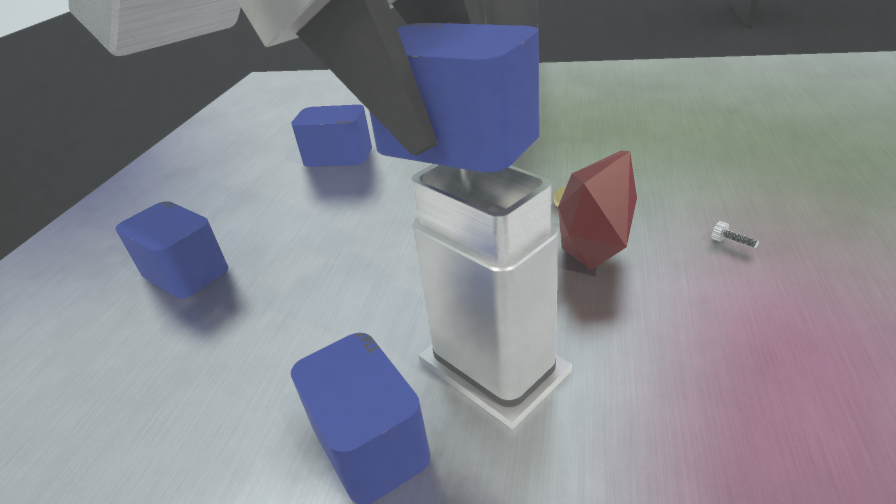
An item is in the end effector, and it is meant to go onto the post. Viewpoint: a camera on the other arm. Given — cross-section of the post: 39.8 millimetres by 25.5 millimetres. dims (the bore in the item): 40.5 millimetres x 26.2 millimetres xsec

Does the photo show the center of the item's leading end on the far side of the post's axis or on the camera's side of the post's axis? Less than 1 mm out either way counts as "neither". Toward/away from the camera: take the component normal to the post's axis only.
Far side
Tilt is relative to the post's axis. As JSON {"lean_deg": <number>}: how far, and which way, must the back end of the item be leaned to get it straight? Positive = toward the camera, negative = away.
{"lean_deg": 2}
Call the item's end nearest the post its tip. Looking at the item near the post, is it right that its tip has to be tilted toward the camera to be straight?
No
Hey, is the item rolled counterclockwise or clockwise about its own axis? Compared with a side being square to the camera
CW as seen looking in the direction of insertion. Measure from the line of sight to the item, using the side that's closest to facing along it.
Clockwise
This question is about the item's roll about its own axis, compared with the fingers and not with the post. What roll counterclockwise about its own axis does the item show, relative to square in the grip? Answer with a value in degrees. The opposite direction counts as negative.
0
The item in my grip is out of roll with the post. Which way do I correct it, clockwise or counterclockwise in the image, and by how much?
Clockwise, by 15°.
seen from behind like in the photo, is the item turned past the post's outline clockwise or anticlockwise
anticlockwise
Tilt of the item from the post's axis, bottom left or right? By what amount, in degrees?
0 degrees
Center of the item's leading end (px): (457, 142)
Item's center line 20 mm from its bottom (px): (450, 76)
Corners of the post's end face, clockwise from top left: (406, 178), (461, 147), (556, 181), (500, 219)
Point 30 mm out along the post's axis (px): (471, 84)
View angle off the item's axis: 66 degrees
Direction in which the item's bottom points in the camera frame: [0.10, 0.80, 0.59]
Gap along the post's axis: 11 mm
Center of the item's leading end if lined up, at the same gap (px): (476, 148)
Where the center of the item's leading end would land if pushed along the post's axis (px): (460, 173)
